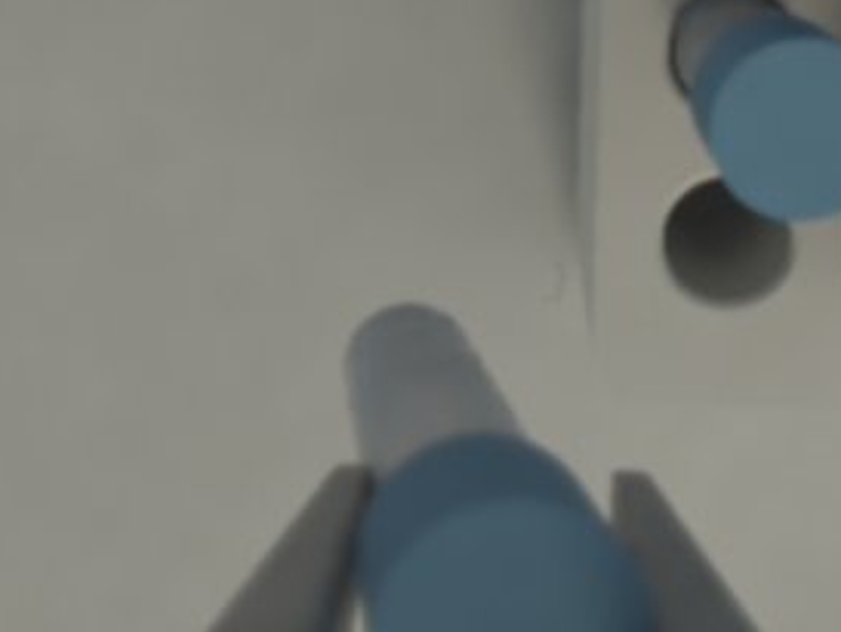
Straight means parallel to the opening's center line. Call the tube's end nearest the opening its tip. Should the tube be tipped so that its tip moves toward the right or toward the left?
Its tip should move toward the right.

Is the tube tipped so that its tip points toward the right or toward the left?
Its tip points toward the left.

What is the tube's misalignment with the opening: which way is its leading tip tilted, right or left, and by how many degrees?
Left, 8 degrees

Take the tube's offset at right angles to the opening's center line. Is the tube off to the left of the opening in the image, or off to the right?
It's off to the left.

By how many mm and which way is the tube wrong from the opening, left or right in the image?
29.7 mm left

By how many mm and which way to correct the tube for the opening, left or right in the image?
29.7 mm right

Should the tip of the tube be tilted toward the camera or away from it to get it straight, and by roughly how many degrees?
Toward the camera, 7°

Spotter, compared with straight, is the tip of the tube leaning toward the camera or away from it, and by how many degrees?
Away from the camera, 7°

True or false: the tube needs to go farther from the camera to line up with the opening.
False

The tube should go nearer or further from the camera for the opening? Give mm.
Nearer, 1.9 mm.

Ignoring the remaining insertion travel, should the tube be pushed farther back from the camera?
No.
